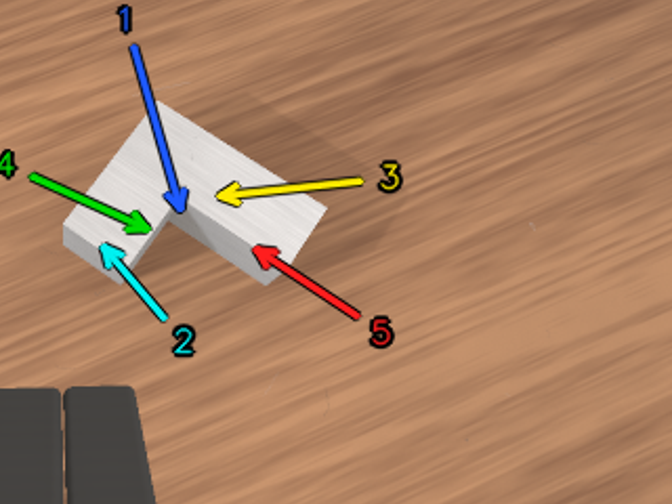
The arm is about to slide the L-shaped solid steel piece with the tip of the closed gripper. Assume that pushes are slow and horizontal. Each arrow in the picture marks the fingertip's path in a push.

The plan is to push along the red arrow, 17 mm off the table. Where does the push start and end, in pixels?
From (356, 315) to (257, 249)

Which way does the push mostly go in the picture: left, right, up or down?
left

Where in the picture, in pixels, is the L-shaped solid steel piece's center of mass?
(183, 202)

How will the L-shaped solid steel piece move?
It slides along with almost no turn.
